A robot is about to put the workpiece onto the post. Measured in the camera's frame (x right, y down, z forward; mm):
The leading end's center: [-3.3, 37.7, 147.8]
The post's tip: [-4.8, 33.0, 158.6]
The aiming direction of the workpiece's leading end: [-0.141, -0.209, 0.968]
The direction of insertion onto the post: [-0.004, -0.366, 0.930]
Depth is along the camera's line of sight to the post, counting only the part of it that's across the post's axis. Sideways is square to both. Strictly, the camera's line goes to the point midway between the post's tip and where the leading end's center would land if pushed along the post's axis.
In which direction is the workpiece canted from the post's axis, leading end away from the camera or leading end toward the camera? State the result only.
Away

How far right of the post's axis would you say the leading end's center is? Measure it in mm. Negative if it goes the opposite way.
1

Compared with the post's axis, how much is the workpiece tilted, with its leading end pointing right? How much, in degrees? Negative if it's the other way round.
-8
